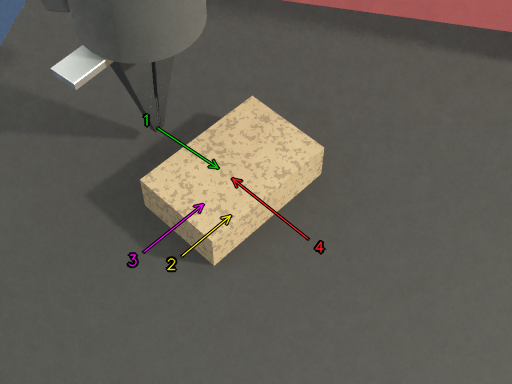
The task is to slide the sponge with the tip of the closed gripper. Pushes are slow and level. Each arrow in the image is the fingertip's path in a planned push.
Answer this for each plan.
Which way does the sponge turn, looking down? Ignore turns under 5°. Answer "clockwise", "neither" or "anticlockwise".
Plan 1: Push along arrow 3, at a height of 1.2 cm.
neither
